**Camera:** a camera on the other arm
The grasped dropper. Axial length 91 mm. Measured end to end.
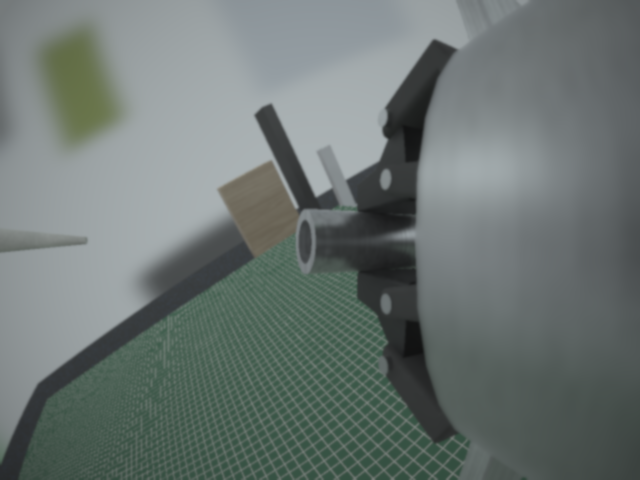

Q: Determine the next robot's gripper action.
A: It's lined up and straight, so slide it straight in.

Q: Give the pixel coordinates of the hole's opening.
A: (304, 241)

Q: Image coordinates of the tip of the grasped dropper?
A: (86, 240)

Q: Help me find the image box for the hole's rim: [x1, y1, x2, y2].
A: [298, 219, 311, 264]

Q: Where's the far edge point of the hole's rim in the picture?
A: (298, 241)

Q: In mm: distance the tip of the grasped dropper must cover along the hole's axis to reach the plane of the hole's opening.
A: 62.6 mm

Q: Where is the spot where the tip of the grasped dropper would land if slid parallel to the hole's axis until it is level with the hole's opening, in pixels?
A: (304, 240)

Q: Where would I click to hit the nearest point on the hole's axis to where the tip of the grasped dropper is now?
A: (85, 241)
